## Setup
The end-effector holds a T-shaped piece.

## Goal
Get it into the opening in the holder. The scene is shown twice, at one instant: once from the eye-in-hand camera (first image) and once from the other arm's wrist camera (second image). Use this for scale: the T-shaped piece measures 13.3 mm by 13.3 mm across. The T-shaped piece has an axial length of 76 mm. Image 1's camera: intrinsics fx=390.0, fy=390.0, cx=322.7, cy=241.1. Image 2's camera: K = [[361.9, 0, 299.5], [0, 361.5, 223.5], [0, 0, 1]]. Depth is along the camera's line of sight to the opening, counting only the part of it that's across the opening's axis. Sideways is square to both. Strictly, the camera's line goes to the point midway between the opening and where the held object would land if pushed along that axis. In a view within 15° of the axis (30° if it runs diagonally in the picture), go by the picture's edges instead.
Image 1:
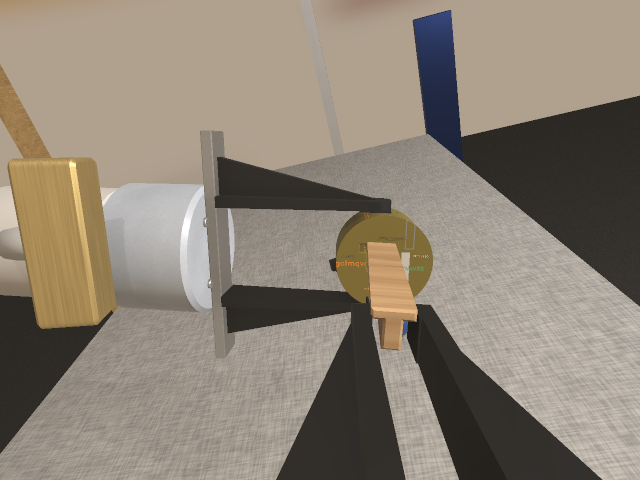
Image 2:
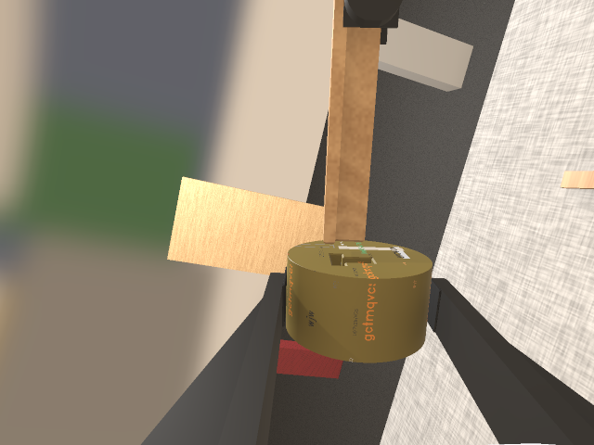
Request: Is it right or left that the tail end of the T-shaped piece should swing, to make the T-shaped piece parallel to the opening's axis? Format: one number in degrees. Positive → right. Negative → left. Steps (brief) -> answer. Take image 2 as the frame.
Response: Tip at (343, 239)
50 mm back along its center line: (353, 77)
If it were straight, that would be at (351, 79)
The difference has a component of 1.8 px right
At about 3.36 px/mm, that's 1.8 / 3.36 = 0.5 mm
Its tail end leans asin(0.5 / 50) = 1° that way, so its tip points left
=> -1
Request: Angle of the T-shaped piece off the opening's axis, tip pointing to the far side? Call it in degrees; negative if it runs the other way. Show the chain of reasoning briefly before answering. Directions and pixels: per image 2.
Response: Tip at (343, 239)
50 mm back along its center line: (353, 77)
If it were straight, that would be at (351, 79)
The difference has a component of 2.3 px to the near side
At about 0.72 px/mm, that's 2.3 / 0.72 = 3.2 mm
Its tail end leans asin(3.2 / 50) = 4° that way, so its tip points to the far side
=> +4
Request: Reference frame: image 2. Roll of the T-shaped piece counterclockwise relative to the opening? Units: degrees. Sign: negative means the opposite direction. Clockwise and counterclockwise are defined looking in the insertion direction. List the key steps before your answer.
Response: Across its tip, its midline runs from (325, 238) to (361, 240)
Matched to the opening, that would run from (325, 238) to (361, 239)
So it's rolled about 2° clockwise
=> -2
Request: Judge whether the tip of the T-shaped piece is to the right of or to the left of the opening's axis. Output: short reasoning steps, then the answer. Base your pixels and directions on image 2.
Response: Tip at (343, 239), opening at (352, 259)
Gap along the axis ≈ 6.1 mm
Pushed straight in, it lands at (342, 257)
Its miss has a component of 10.2 px left
Scale that way ≈ 3.07 px/mm
Offset = 10.2 / 3.07 = 3.3 mm
=> left
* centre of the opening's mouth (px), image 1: (373, 257)
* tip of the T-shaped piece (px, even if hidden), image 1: (380, 255)
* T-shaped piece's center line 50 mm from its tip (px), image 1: (386, 296)
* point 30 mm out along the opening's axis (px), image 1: (380, 278)
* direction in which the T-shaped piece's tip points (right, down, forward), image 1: [0.09, -0.25, 0.96]
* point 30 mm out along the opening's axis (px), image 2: (357, 166)
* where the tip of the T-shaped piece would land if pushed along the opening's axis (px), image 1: (378, 252)
